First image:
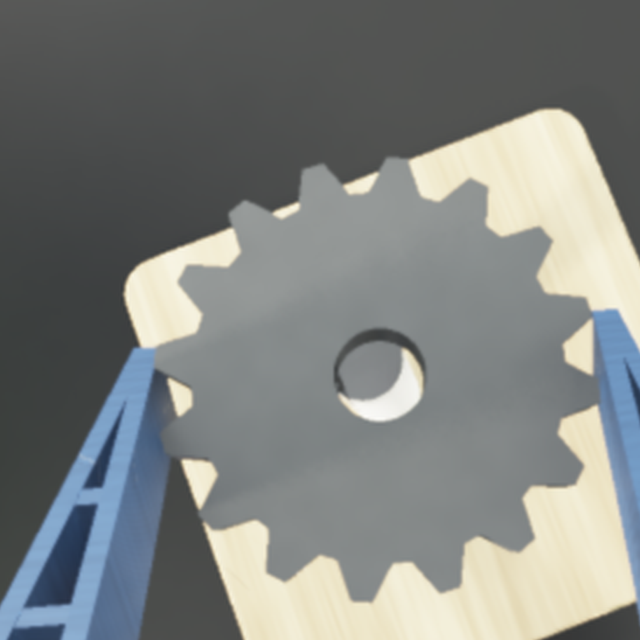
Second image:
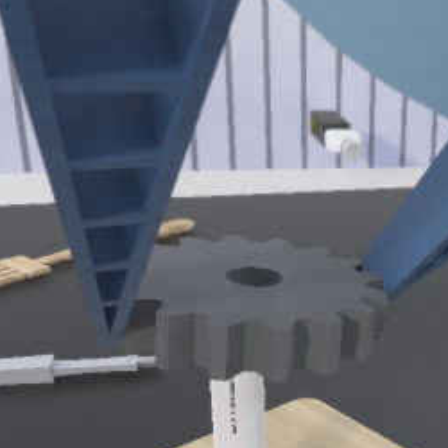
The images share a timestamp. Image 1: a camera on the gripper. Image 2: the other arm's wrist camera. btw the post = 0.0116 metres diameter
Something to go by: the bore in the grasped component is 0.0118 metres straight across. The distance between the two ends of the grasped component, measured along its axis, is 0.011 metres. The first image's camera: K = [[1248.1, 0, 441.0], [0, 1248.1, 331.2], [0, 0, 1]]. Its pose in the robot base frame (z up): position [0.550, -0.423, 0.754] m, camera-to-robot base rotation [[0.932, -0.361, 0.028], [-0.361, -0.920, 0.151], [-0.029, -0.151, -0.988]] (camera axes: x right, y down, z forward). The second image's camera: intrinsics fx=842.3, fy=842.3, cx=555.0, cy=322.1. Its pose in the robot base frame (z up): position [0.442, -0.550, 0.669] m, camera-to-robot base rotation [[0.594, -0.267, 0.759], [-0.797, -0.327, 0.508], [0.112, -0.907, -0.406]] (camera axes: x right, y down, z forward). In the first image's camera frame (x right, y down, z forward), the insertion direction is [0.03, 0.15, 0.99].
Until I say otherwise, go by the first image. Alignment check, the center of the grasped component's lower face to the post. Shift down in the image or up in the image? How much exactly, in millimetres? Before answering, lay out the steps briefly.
Leading end at (379, 384), post at (362, 360)
Gap along the axis ≈ 5.7 mm
Pushed straight on, it lands at (382, 388)
Its miss has a component of 28.1 px down in the image
Scale that way ≈ 7.04 px/mm
Offset = 28.1 / 7.04 = 4.0 mm
=> 4.0 mm up
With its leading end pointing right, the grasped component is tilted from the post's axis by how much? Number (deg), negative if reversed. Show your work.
Leading end at (379, 384)
10 mm back along its center line: (380, 375)
If it were straight, that would be at (373, 375)
The difference has a component of 6.5 px right
At about 7.77 px/mm, that's 6.5 / 7.77 = 0.8 mm
Its top leans asin(0.8 / 10) = 5° that way, so its leading end points left
=> -5
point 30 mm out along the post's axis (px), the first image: (339, 327)
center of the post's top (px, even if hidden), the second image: (235, 341)
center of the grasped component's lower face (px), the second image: (252, 323)
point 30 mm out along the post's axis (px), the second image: (229, 214)
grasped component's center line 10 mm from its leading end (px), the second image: (254, 282)
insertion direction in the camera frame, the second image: [-0.11, 0.91, 0.41]
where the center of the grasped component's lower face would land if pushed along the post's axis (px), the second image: (253, 346)
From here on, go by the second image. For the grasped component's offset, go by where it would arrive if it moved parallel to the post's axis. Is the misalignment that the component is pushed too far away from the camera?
No
